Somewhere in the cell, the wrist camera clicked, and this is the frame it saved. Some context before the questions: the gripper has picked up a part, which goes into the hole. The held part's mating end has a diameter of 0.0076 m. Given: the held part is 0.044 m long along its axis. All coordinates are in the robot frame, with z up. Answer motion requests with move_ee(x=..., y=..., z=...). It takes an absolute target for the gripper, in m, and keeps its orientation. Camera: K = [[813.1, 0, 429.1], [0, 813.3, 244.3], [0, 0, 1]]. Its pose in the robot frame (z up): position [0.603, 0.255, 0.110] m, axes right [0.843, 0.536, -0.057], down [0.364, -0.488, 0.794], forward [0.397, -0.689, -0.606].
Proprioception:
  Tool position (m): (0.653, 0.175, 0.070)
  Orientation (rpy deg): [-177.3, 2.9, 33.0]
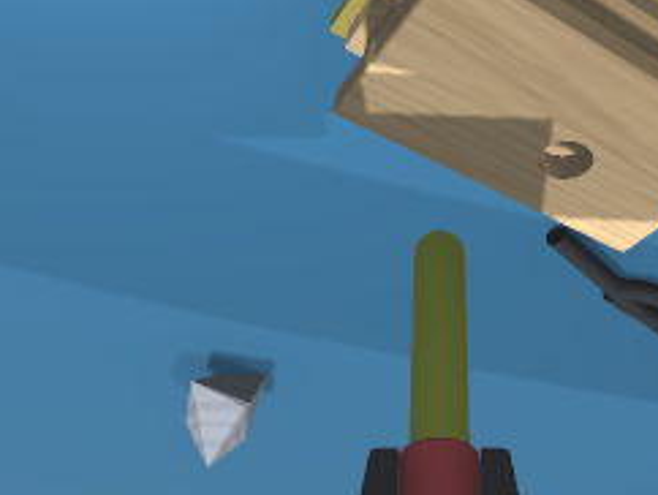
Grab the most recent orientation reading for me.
[-177.3, 2.9, 33.0]
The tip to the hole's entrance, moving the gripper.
move_ee(x=0.667, y=0.188, z=0.057)
